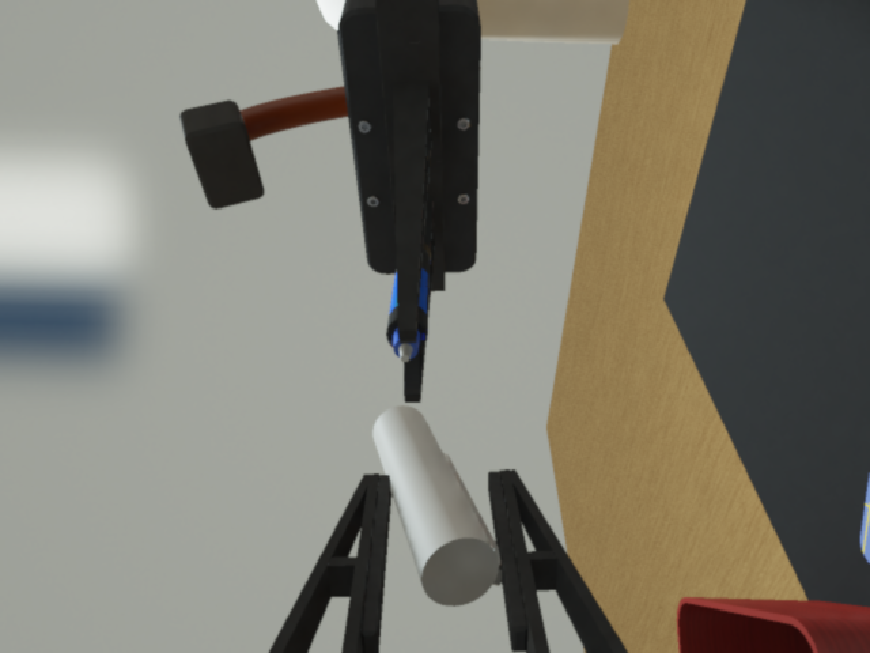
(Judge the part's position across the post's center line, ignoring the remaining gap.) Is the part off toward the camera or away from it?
away

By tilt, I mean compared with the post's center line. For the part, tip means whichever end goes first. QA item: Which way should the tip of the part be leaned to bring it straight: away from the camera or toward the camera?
The tip should be leaned 11° toward the camera.

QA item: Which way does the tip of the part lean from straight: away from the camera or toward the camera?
The tip leans 11° away from the camera.

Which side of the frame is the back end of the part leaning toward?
Right

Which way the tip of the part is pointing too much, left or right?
It points too much to the left.

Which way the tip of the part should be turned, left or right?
It should be turned to the right.
